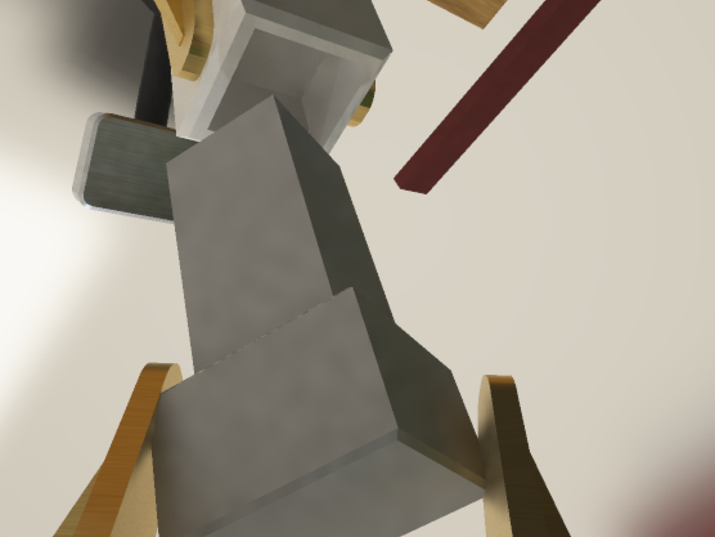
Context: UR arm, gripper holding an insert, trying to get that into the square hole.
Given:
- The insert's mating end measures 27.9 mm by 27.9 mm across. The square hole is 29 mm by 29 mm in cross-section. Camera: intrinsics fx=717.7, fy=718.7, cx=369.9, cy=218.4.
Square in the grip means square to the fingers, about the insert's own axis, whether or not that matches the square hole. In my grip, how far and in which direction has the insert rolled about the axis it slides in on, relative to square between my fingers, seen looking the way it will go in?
30° counterclockwise

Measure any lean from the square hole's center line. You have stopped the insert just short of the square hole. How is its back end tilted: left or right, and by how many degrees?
Right, 2°

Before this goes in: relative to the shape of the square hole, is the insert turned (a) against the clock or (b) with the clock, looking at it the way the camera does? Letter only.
b

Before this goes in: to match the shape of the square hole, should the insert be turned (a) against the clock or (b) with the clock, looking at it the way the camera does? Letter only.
a

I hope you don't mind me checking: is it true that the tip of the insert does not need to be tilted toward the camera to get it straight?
Yes

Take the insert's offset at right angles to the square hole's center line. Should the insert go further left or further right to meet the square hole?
right

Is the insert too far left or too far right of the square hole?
left

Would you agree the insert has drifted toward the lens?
No

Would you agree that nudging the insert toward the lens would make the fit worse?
No
